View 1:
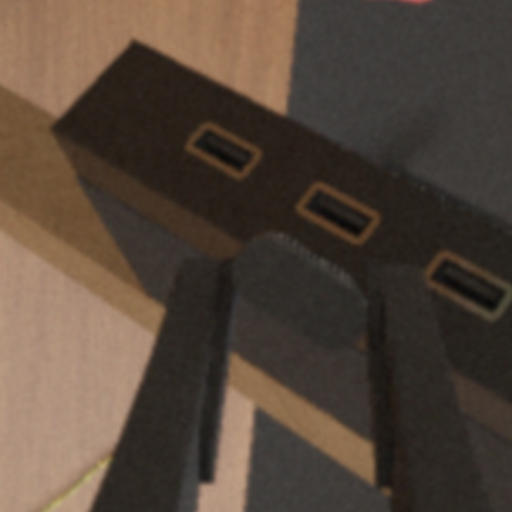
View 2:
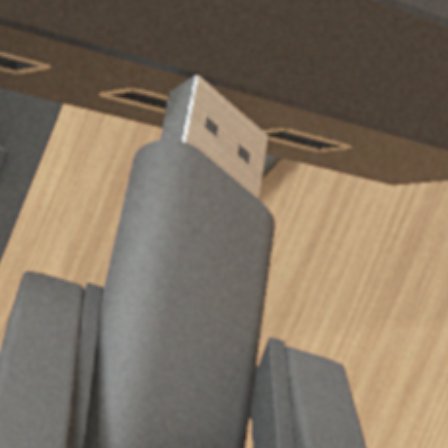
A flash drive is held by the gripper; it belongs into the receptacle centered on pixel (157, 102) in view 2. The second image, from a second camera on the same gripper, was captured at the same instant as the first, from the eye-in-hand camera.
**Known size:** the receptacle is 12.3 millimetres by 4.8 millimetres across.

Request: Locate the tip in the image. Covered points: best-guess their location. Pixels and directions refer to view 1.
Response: (301, 272)

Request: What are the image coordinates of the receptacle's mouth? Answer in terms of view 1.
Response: (337, 213)

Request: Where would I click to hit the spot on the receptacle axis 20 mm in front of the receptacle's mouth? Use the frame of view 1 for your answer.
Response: (316, 147)

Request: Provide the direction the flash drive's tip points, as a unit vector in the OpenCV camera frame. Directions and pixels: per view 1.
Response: [0.01, 0.12, 0.99]

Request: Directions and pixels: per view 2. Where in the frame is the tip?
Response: (219, 113)

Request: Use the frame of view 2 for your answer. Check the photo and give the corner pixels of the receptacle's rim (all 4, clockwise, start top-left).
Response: (106, 94), (134, 90), (207, 109), (179, 113)

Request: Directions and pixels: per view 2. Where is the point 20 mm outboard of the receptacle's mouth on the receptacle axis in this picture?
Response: (146, 267)

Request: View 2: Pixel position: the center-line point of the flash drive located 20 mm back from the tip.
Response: (195, 246)

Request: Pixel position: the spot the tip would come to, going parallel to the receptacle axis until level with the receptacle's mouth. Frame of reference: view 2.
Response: (221, 84)

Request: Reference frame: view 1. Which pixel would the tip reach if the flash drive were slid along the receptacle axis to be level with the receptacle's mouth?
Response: (304, 282)

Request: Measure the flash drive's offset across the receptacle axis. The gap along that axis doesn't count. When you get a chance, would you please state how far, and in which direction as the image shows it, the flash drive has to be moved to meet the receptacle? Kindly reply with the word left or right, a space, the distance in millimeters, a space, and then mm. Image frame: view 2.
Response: left 7.3 mm

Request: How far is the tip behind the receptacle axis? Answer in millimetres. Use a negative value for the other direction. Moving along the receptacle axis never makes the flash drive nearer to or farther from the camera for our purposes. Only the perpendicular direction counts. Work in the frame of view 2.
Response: -11.8

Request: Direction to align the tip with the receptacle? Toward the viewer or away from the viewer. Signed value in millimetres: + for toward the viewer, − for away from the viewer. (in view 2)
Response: -11.8

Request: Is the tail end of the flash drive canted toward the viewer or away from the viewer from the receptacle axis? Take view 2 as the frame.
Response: Toward

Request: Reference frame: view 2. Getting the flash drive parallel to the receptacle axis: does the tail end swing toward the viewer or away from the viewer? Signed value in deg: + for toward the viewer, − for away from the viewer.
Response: -33

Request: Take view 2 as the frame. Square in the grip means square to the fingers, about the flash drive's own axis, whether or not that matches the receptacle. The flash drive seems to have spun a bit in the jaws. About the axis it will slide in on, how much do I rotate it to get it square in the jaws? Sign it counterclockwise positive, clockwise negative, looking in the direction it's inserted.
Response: 30°

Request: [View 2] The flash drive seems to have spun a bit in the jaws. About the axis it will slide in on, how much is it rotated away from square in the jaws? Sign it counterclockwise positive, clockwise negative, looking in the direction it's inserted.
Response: -30°
